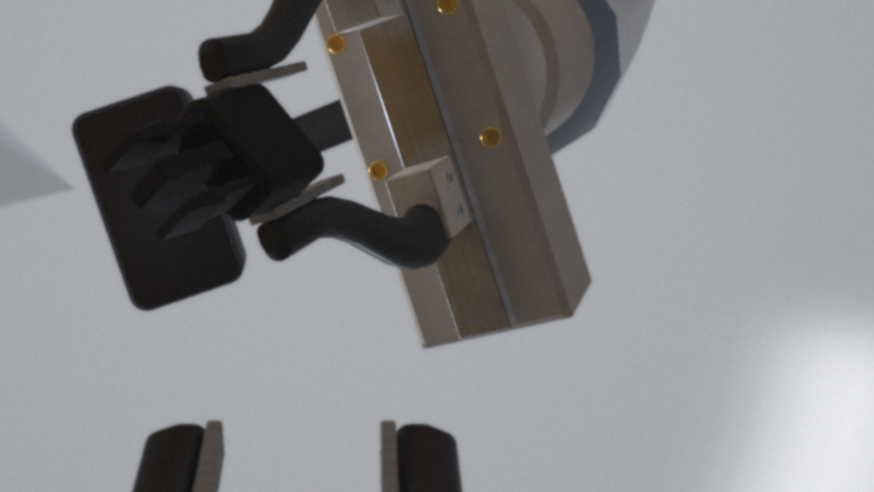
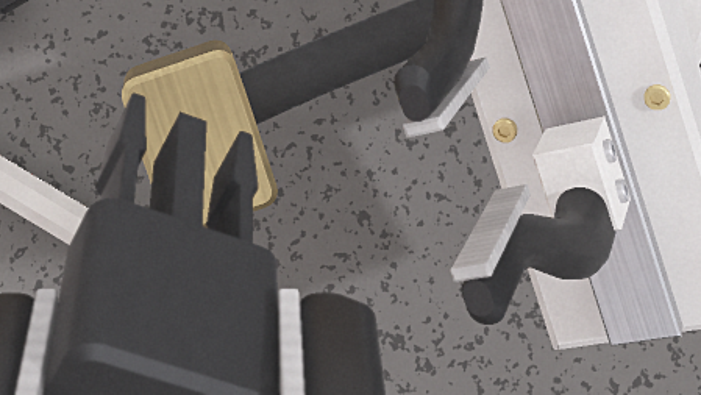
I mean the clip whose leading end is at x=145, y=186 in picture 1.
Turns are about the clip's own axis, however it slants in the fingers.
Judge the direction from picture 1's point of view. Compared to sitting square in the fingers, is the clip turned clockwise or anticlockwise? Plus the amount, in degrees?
24 degrees anticlockwise
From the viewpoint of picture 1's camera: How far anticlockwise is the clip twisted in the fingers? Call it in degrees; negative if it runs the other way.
24
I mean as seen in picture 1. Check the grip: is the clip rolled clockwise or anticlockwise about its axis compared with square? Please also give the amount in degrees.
24 degrees anticlockwise
